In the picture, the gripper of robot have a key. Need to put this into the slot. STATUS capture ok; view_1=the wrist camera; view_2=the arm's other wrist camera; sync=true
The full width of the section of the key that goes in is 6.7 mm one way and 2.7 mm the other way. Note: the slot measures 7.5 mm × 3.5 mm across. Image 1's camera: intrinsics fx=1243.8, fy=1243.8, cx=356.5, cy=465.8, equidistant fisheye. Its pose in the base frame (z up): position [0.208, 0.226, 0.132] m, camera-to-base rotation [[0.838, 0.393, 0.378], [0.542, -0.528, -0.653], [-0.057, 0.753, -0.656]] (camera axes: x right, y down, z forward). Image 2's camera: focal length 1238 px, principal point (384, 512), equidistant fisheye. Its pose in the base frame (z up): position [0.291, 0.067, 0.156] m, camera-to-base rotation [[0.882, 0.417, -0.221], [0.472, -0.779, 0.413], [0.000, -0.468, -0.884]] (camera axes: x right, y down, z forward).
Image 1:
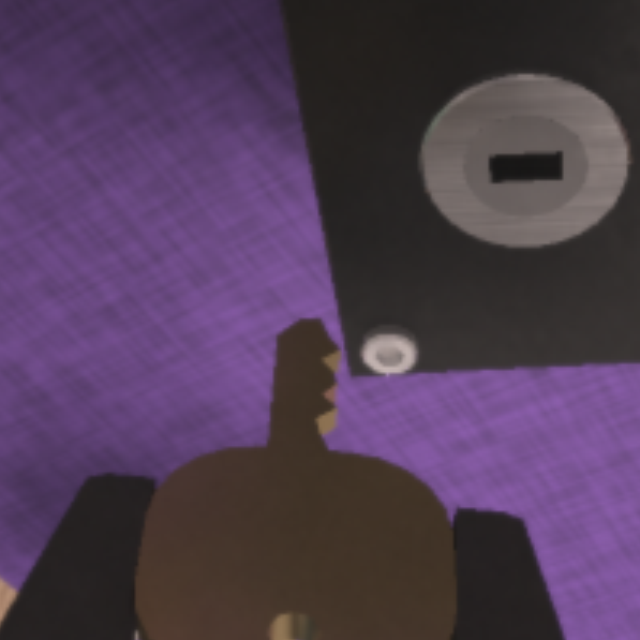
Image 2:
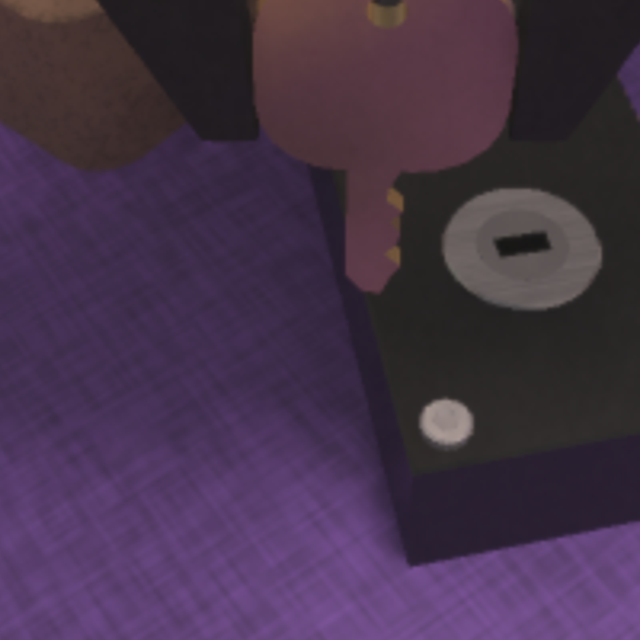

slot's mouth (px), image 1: (526, 167)
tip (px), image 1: (310, 328)
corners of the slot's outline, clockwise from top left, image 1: (488, 155), (562, 151), (563, 179), (490, 182)
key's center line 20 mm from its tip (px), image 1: (302, 465)
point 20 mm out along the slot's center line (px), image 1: (535, 295)
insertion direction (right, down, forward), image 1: [0.06, -0.75, 0.66]
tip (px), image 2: (372, 283)
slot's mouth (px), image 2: (522, 244)
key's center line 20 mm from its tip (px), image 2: (378, 158)
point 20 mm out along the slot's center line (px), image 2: (536, 140)
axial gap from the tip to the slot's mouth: 10.7 mm
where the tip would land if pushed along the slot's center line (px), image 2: (373, 336)
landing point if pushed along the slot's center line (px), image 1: (318, 262)
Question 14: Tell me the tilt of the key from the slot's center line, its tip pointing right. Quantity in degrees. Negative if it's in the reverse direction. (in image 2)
-2
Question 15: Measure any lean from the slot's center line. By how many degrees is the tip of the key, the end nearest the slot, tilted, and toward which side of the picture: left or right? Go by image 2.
2° to the left
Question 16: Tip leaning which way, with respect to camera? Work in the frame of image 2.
Toward the camera.
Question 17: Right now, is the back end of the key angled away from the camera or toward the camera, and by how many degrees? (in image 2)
Away from the camera, 5 degrees
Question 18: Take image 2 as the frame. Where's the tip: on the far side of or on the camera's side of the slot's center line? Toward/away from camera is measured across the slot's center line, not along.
camera's side
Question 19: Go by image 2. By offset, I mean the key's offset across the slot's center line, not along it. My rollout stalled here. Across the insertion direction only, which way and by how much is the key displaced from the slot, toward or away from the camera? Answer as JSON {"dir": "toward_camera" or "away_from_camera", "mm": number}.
{"dir": "toward_camera", "mm": 17.2}
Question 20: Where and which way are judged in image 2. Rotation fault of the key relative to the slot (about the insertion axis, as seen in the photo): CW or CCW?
CW
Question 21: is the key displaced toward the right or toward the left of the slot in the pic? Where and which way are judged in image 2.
toward the left
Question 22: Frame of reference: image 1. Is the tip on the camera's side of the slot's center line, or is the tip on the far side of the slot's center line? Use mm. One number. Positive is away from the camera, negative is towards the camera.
+13.6
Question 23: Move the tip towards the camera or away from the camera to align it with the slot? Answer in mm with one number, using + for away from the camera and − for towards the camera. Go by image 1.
-13.6
